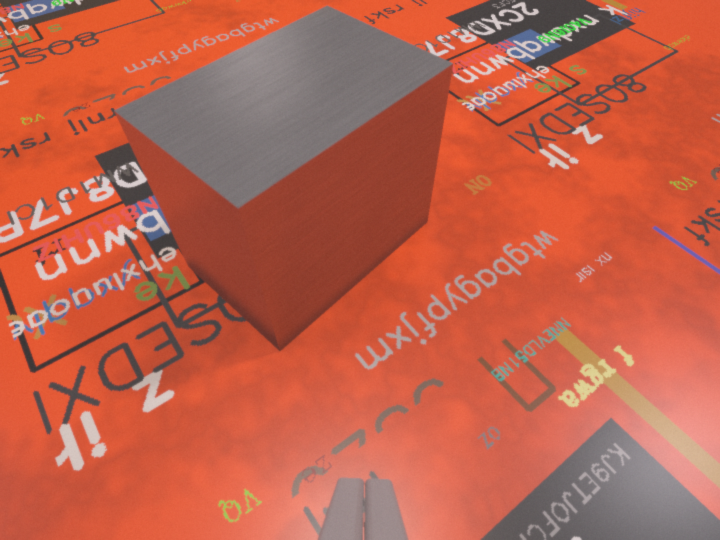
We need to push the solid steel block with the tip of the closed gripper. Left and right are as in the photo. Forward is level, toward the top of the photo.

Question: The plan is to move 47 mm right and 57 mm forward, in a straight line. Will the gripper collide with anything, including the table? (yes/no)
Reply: no
